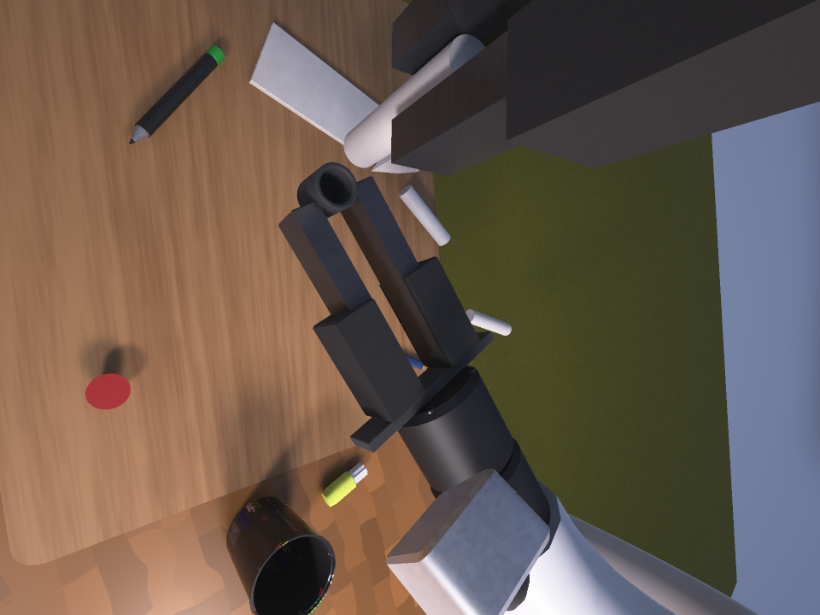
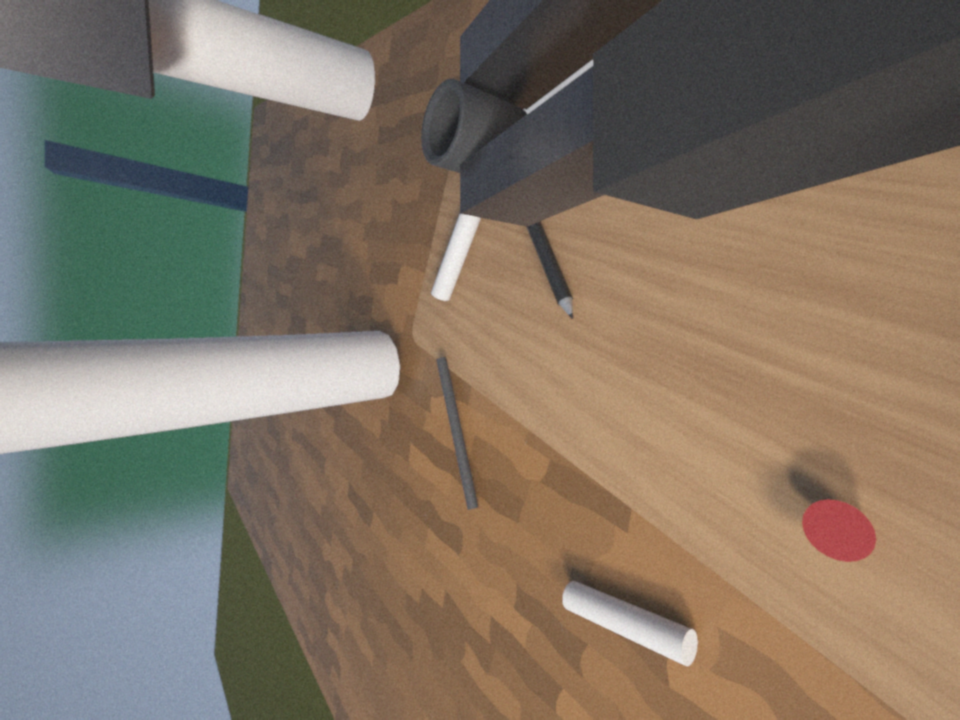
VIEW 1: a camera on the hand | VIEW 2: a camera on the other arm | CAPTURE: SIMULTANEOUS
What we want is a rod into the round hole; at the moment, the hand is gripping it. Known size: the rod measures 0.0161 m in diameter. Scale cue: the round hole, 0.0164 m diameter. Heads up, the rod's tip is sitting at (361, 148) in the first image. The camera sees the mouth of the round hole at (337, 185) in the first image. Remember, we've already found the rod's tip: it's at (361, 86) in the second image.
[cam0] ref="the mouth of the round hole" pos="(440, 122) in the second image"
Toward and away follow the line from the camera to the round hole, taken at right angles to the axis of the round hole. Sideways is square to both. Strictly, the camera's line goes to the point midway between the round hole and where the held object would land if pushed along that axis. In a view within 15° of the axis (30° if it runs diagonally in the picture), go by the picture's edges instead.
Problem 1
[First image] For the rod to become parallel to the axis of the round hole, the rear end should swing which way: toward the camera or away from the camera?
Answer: away
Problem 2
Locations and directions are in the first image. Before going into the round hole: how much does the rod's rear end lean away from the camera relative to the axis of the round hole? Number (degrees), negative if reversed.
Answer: -5.4
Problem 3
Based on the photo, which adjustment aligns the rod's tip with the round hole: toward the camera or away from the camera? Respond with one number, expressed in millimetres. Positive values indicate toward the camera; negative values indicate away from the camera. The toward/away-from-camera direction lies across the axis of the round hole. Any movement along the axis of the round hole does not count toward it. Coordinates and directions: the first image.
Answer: 8.6
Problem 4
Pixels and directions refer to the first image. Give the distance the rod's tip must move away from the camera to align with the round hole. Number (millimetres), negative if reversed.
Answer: -8.6
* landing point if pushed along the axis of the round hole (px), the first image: (341, 163)
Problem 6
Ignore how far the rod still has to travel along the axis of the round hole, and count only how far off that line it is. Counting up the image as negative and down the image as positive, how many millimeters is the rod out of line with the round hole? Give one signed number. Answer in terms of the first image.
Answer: -7.1 mm
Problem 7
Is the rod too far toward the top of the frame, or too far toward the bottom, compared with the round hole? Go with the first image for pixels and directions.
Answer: Too far toward the top
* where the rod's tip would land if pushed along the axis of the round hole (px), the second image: (424, 109)
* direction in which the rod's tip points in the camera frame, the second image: [0.79, -0.09, 0.60]
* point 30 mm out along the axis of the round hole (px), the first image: (370, 164)
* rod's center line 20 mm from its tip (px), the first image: (383, 132)
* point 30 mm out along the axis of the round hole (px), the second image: (328, 82)
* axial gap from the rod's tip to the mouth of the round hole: 18.8 mm
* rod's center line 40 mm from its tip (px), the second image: (177, 33)
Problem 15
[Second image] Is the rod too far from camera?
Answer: Yes
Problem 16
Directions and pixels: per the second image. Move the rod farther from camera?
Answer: No
